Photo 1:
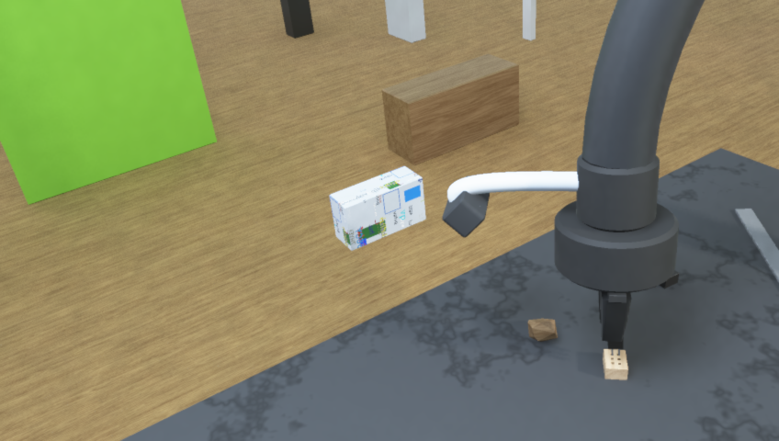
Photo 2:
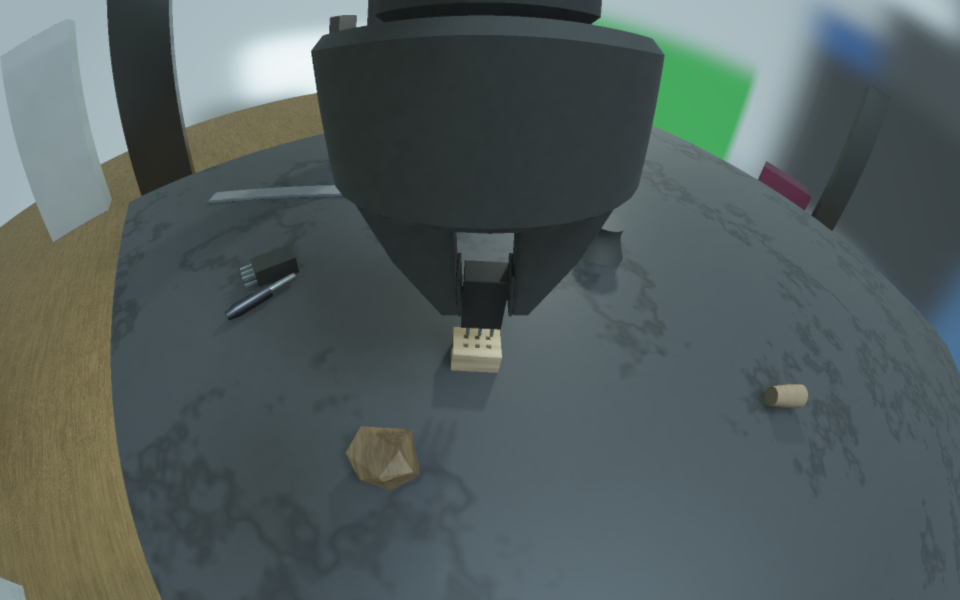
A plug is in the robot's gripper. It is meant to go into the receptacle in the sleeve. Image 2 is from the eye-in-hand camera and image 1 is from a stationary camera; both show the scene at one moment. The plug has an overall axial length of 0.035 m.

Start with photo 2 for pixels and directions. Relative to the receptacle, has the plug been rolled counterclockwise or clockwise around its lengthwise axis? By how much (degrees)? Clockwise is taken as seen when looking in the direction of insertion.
1 deg clockwise
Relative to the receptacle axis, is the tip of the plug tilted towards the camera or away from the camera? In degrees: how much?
5 deg away
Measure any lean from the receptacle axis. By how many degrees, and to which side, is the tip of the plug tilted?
2° to the right
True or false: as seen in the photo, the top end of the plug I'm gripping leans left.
True
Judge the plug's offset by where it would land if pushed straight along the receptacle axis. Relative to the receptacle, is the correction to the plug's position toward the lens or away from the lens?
Away from the lens
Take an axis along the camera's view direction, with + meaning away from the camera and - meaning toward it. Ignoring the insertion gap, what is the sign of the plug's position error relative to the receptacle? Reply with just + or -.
-
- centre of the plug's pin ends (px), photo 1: (615, 350)
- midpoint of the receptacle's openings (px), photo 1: (615, 358)
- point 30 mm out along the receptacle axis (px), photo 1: (618, 330)
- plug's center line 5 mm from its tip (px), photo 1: (615, 345)
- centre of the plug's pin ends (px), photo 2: (479, 330)
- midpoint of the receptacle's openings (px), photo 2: (477, 341)
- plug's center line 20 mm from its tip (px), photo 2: (483, 299)
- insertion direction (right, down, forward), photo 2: [-0.12, 0.73, 0.68]
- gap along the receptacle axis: 8.6 mm
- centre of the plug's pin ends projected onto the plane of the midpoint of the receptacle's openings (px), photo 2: (476, 343)
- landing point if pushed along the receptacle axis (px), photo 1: (614, 358)
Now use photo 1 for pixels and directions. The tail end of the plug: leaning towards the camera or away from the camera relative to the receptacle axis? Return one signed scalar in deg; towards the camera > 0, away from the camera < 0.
-2
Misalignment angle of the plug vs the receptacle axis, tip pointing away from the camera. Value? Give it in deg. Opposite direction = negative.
-2
